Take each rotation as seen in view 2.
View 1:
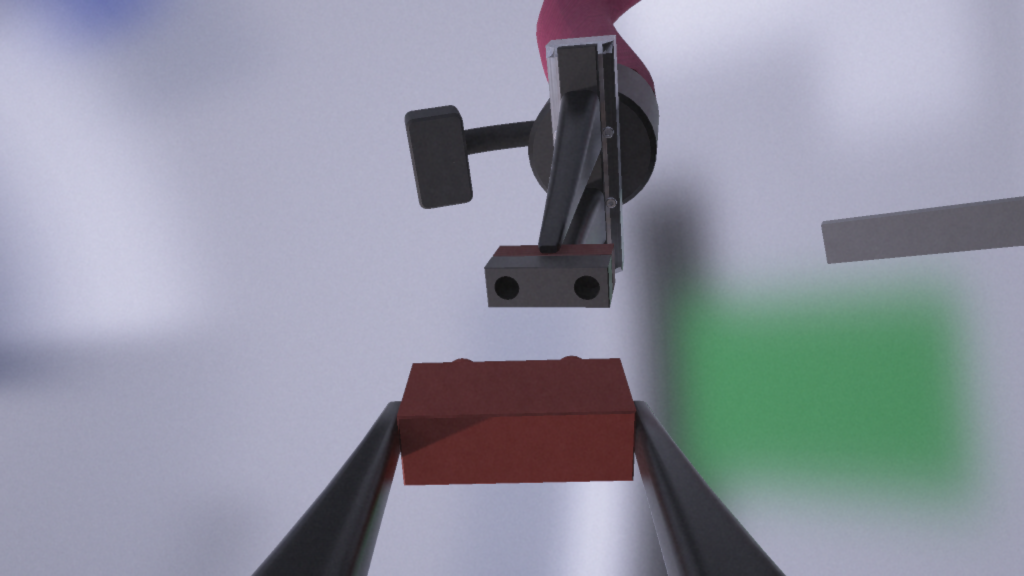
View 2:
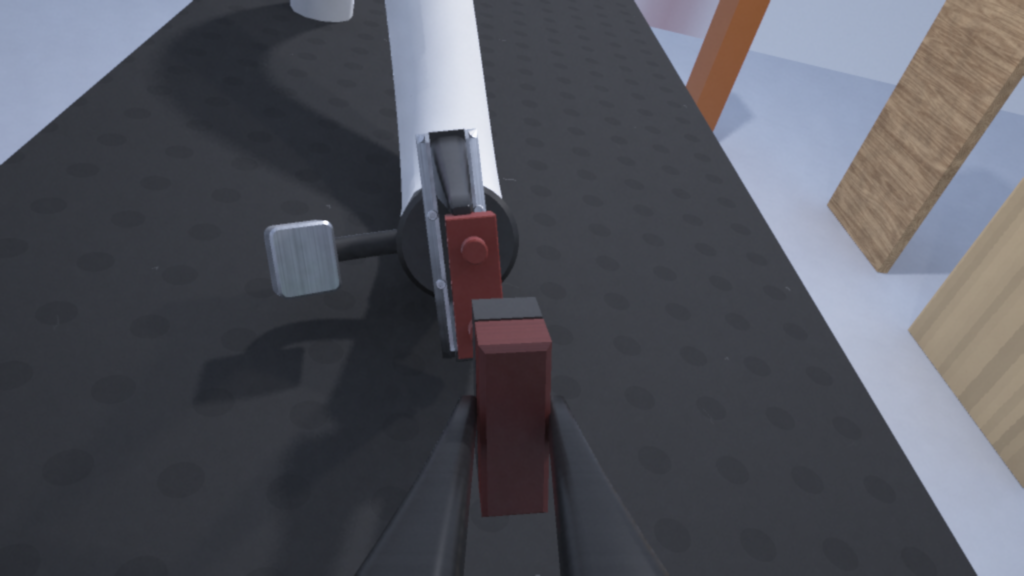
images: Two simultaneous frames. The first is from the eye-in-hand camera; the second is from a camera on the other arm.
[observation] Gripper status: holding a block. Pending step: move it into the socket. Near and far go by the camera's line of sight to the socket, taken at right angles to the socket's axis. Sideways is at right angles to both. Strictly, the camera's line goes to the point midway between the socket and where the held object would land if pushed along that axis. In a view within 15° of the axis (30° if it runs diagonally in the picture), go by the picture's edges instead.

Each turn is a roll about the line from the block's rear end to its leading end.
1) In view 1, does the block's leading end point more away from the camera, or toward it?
away
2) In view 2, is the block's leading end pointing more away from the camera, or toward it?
toward
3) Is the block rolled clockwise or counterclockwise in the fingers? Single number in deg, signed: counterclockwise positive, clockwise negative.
-1
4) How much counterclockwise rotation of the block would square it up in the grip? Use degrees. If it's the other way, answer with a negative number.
1
